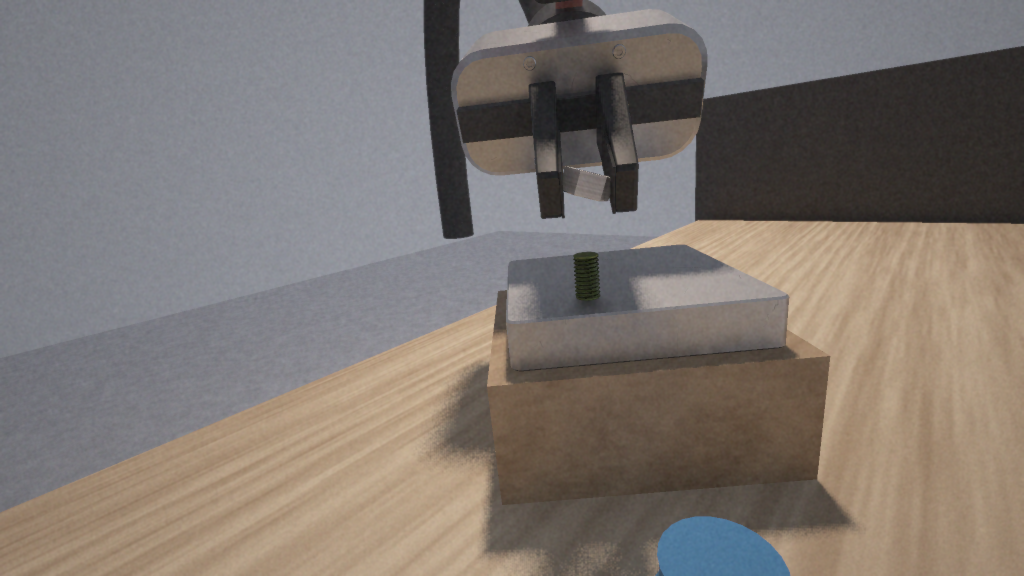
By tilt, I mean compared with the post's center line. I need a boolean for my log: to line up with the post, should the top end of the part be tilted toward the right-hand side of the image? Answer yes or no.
no

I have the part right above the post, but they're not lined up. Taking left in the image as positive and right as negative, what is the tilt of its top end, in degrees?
-19°

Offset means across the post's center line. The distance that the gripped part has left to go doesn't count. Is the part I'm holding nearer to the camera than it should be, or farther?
It's nearer than it should be.
